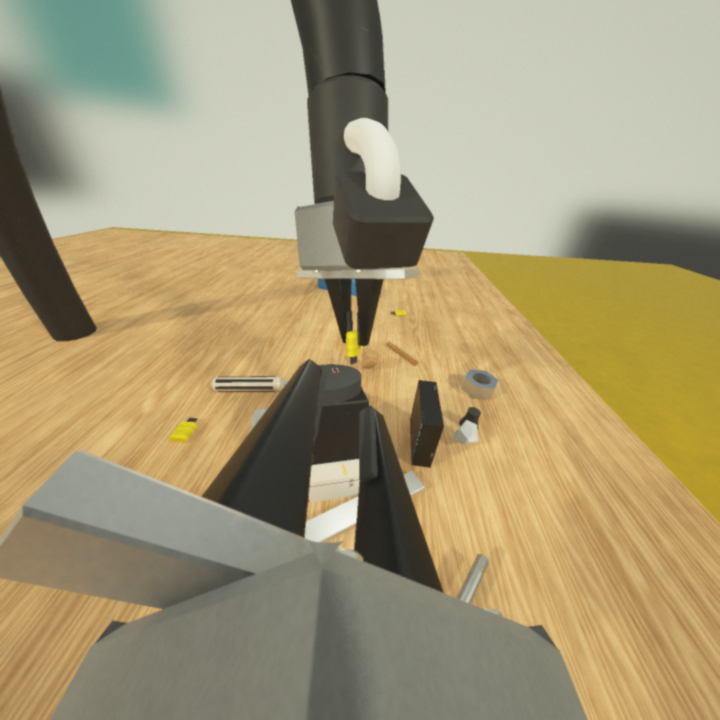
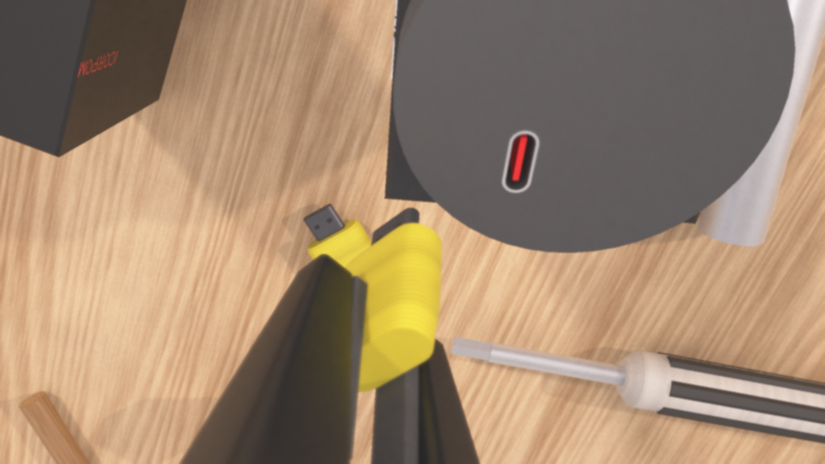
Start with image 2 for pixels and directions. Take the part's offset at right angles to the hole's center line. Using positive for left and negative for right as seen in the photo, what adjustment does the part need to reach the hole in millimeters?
-17 mm
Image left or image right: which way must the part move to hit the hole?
Image right
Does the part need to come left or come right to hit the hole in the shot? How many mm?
Right, 17 mm
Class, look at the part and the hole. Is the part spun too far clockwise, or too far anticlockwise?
clockwise
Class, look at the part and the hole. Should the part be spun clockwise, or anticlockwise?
anticlockwise
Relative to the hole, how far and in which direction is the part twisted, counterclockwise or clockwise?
It's twisted 43° clockwise.
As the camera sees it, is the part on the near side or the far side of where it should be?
the far side
